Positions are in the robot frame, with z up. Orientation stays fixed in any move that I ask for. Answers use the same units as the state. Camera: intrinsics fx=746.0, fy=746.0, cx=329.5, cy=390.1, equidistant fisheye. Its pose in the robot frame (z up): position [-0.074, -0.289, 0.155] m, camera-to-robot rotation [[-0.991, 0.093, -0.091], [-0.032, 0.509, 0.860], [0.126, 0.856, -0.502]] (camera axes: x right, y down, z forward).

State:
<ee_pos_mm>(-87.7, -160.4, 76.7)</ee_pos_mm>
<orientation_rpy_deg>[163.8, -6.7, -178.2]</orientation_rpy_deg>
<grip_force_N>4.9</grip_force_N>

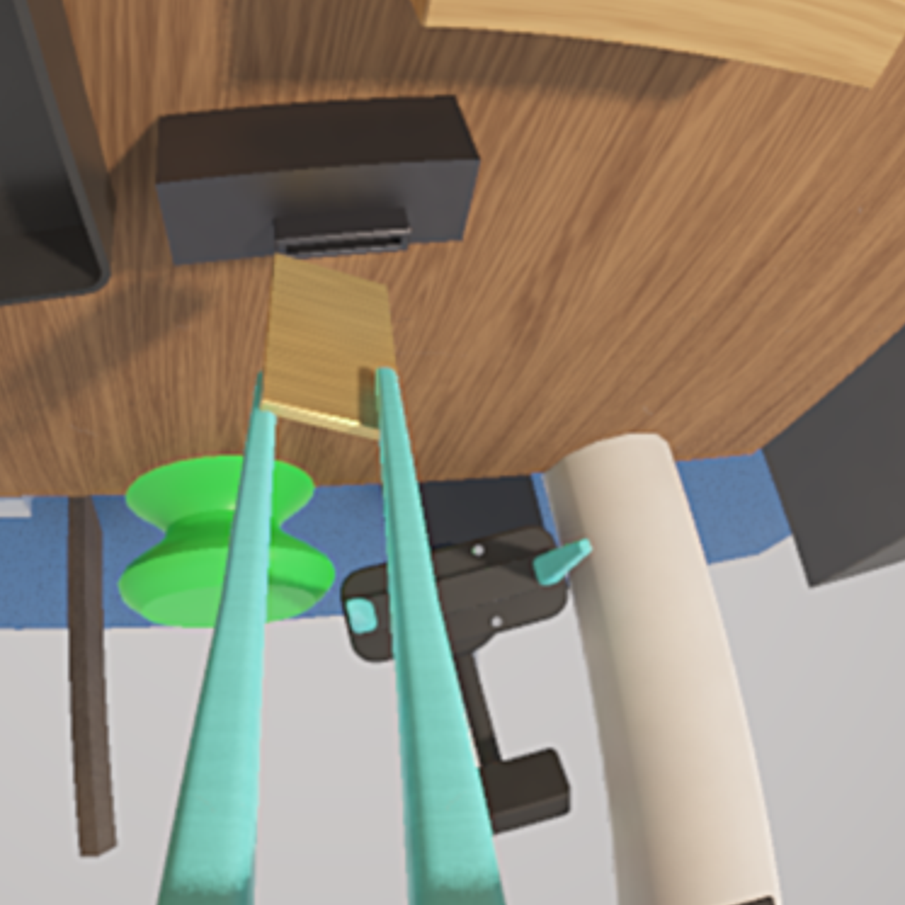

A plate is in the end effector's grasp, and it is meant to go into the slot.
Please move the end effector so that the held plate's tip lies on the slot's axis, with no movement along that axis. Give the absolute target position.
(-92.1, -161.3, 76.7)
